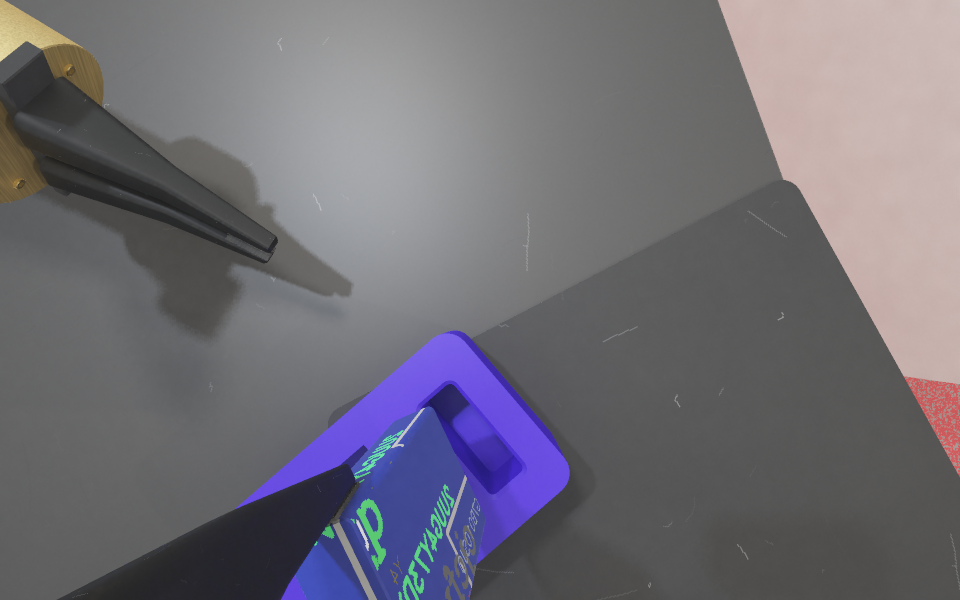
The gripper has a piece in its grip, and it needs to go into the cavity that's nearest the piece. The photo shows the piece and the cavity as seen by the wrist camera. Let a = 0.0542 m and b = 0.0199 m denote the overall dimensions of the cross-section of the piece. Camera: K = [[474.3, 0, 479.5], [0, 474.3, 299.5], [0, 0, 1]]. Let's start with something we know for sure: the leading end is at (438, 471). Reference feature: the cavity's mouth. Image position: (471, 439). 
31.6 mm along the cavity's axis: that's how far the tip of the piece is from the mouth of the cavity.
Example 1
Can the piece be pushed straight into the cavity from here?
No. Swing the piece's back end 4° right and 8° to the near side, pivoting on its leading end. Roll it 16° counterclockwise, as seen from its back end. Move the piece 10.6 mm right and 8.0 mm to the near side. Then slide it straight in.
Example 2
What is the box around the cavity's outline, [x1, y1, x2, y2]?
[417, 381, 525, 498]
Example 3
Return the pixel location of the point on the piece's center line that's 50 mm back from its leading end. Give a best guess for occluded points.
(405, 542)
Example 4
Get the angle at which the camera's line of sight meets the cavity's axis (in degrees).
15°
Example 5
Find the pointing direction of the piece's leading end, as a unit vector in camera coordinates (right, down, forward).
[0.12, -0.08, 0.99]
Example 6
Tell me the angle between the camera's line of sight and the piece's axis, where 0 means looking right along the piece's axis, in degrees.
27°
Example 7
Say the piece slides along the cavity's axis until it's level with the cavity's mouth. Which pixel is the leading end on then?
(445, 450)
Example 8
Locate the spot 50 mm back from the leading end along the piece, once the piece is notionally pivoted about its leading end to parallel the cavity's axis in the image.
(421, 524)
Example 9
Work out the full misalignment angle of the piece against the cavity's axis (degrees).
9°
